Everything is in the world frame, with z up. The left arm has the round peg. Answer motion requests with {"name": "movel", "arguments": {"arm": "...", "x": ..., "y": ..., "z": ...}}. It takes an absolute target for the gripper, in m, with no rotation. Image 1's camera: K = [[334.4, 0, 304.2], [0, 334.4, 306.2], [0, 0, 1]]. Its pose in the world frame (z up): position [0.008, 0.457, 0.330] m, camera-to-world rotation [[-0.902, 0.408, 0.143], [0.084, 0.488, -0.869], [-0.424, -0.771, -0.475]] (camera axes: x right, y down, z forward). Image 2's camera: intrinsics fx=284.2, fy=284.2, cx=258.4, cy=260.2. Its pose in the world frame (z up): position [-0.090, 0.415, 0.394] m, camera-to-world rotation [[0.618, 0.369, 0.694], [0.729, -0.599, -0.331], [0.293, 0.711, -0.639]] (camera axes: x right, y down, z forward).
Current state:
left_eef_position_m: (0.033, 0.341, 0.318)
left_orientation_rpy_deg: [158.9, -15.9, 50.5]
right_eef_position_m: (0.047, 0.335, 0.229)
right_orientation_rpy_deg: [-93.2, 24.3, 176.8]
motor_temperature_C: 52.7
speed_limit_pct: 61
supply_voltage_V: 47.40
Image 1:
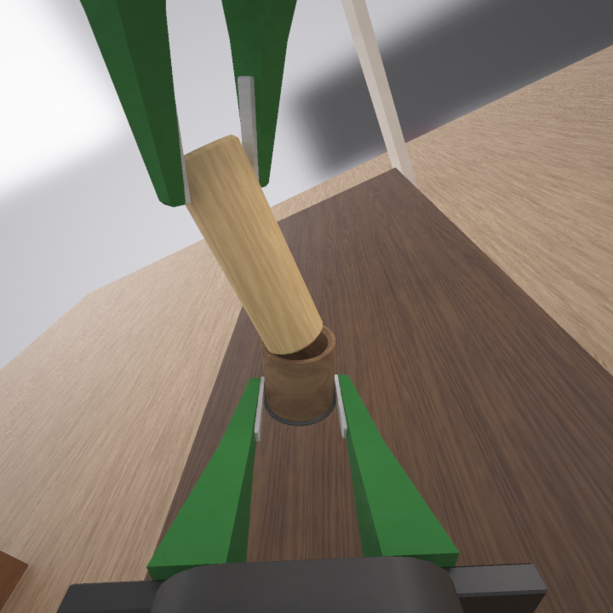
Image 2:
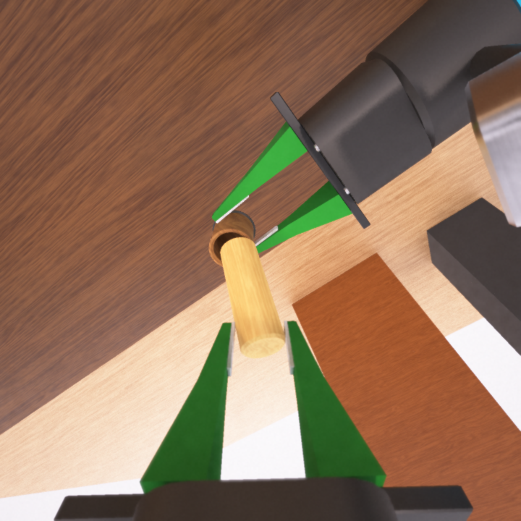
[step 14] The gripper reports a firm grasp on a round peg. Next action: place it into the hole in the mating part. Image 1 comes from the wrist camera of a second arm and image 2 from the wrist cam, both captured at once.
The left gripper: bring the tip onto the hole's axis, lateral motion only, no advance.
{"name": "movel", "arguments": {"arm": "left", "x": 0.032, "y": 0.335, "z": 0.317}}
